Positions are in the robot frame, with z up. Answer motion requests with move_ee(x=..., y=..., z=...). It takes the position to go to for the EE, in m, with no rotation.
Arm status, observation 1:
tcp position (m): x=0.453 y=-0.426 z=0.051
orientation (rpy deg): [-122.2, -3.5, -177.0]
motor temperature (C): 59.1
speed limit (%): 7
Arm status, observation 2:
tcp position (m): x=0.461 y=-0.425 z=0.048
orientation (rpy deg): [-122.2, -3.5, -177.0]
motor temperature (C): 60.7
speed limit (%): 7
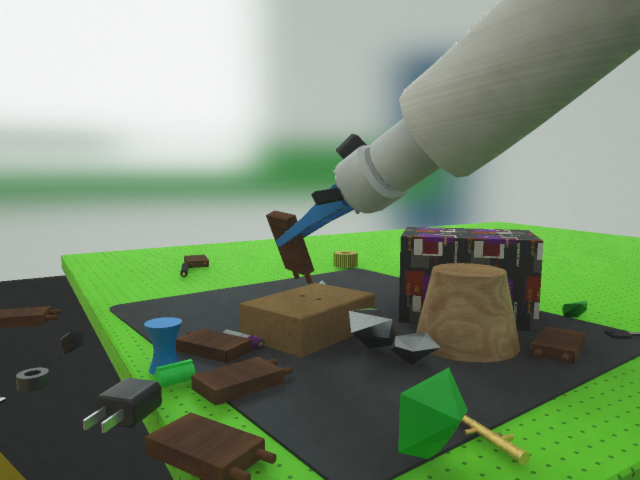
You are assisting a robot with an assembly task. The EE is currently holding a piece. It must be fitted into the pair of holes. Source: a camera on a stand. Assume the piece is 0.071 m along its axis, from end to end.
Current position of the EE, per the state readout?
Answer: x=0.461 y=-0.425 z=0.048
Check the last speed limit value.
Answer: 7%
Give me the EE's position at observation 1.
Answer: x=0.453 y=-0.426 z=0.051
